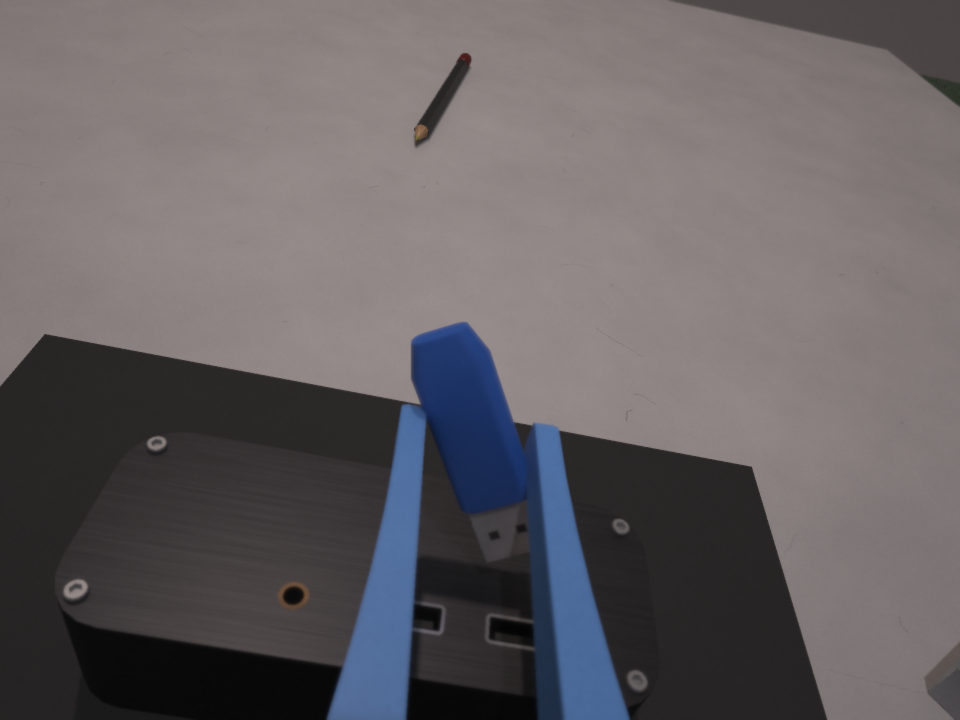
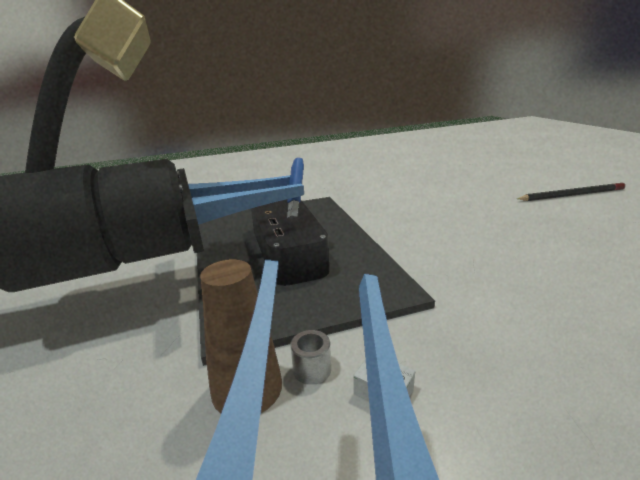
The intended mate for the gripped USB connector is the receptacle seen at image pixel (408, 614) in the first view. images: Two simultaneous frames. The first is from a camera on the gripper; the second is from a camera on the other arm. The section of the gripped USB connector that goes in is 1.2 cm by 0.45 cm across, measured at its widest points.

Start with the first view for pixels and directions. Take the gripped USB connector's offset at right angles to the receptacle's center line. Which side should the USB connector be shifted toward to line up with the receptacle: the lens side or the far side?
the lens side
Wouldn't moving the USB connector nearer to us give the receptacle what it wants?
Yes
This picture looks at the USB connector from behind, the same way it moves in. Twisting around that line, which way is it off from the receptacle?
Counterclockwise.
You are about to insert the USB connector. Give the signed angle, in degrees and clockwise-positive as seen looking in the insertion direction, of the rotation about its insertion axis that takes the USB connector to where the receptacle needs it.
+4°
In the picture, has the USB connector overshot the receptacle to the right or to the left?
It has overshot to the right.
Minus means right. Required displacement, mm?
15.3 mm
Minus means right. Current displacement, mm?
-15.3 mm
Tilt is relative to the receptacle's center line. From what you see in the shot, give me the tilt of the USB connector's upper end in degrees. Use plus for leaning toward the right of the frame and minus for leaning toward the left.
-33°
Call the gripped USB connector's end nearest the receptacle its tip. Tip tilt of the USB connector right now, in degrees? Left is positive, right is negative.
-33°
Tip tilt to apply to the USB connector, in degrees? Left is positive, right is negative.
+33°
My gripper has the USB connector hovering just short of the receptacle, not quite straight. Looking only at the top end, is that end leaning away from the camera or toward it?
Away from the camera.
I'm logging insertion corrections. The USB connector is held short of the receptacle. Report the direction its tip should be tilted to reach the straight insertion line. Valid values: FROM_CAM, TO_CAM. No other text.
FROM_CAM
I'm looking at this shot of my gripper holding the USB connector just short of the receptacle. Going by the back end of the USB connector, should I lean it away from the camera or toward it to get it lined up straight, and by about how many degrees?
Toward the camera, 13°
